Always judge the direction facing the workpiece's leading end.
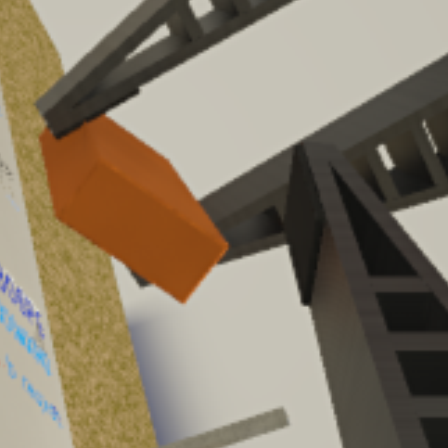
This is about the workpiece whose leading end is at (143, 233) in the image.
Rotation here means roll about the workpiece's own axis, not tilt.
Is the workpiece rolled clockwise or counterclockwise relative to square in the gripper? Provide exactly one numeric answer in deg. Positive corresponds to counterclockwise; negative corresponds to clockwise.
25
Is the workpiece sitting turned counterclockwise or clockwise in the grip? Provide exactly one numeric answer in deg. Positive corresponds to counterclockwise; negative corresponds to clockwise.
25
